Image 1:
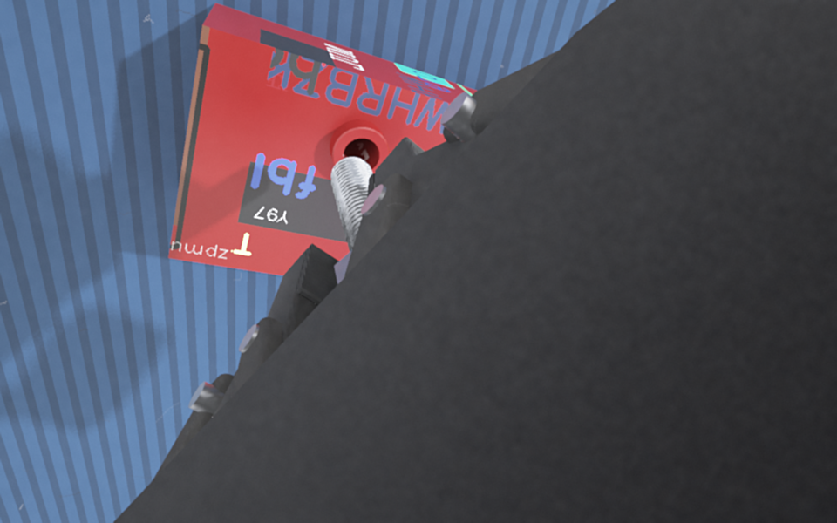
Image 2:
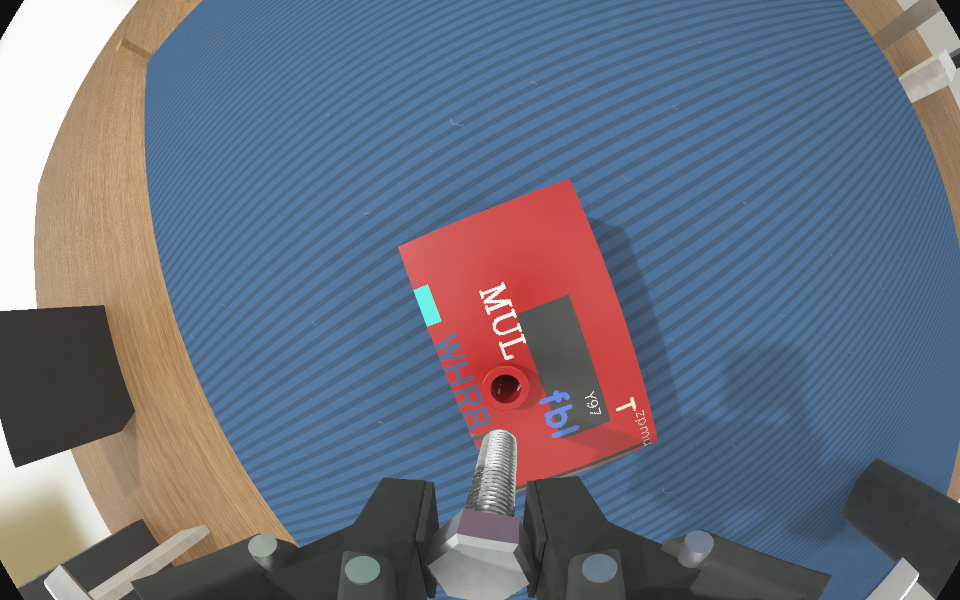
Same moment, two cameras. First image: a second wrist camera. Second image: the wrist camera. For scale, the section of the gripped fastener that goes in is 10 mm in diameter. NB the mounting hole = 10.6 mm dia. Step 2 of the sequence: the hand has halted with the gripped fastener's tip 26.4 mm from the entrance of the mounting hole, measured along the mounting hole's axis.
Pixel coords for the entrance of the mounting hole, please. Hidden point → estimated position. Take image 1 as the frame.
x=361, y=155
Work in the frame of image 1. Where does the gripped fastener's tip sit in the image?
x=351, y=175
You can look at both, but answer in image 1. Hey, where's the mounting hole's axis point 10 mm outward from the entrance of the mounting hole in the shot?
x=367, y=169
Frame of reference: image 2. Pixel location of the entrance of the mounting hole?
x=505, y=389
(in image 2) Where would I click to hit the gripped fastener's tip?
x=499, y=444
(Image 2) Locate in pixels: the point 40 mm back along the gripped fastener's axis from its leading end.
x=485, y=538
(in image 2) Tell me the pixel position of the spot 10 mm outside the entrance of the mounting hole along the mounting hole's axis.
x=504, y=398
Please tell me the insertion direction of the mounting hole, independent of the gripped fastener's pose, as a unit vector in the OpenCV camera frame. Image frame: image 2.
[0.12, -0.03, 0.99]
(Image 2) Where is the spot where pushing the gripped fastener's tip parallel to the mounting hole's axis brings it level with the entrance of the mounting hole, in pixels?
x=504, y=411
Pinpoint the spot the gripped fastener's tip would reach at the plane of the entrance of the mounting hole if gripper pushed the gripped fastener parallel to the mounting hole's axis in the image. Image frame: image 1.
x=338, y=138
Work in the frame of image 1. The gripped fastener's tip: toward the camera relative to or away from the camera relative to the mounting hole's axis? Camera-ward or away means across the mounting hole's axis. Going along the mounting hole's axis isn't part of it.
toward
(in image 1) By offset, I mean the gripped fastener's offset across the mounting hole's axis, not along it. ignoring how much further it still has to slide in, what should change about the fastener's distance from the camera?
make it farther
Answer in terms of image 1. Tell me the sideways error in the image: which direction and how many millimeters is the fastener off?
Left, 4 mm
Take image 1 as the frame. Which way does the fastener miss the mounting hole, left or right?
left
